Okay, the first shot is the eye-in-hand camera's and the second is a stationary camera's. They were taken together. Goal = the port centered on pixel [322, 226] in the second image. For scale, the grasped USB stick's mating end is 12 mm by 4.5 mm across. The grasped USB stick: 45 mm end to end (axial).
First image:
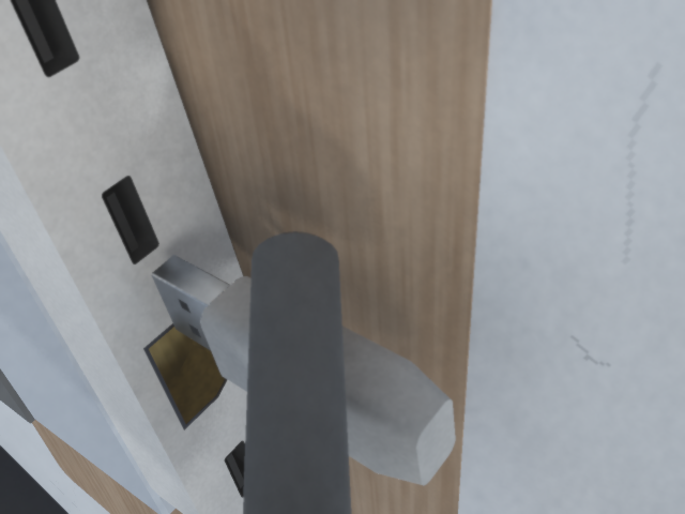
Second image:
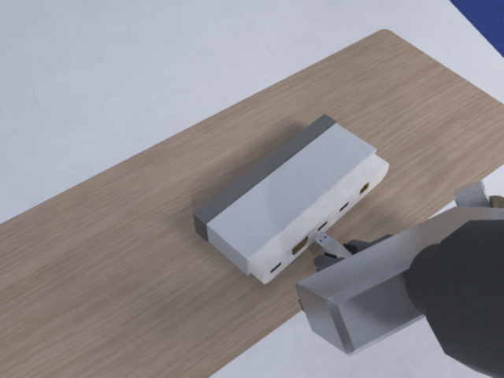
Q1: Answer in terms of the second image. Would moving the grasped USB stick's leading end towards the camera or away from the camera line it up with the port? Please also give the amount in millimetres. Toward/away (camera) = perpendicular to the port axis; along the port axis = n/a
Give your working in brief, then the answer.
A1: The second image: tip at (318, 236), port at (322, 226)
The first image: tip at (174, 292), port at (131, 221)
Let g be the gap along the axis, d the offset away from the second image's camera, and s the offset downward in the second image
s ≈ 9.3 mm
In the second image it looks 2.2 mm out along the axis: 0.95 g + 0.32 d = 2.2
In the first image it looks 6.9 mm across the axis (down is positive): -1.0 d + 0.09 s = 6.9
Solving: g = 4.4 mm, d = -6.1 mm
Final answer: away, 6.1 mm

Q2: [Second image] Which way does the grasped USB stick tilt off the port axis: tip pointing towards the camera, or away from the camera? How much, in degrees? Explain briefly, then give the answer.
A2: If it were straight, the grasped USB stick would be seen about 72° from end-on
It's seen about 69° from end-on
Its tail end leans 72 - 69 = 3° towards the camera, so its tip points away from the camera
Final answer: away, 3°

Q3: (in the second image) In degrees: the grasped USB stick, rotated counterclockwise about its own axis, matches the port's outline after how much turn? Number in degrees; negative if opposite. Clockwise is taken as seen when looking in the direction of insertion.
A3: -2

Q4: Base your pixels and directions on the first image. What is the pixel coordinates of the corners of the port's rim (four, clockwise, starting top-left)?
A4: (100, 194), (129, 173), (160, 245), (133, 266)

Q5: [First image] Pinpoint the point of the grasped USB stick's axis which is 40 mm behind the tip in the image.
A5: (401, 423)

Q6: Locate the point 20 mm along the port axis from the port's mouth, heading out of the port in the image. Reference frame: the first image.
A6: (230, 264)

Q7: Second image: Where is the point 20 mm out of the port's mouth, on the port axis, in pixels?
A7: (340, 239)

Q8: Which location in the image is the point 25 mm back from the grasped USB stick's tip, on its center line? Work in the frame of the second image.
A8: (339, 255)

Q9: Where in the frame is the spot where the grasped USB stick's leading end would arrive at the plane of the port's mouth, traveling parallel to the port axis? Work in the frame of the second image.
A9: (314, 233)

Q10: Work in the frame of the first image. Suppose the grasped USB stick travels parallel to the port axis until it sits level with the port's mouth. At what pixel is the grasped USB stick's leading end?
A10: (155, 282)

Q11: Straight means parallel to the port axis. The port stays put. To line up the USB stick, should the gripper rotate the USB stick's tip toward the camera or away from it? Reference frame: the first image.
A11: Rotate the tip 4° away from the camera.

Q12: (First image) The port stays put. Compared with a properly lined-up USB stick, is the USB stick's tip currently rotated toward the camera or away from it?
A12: The tip is rotated 4° toward the camera.
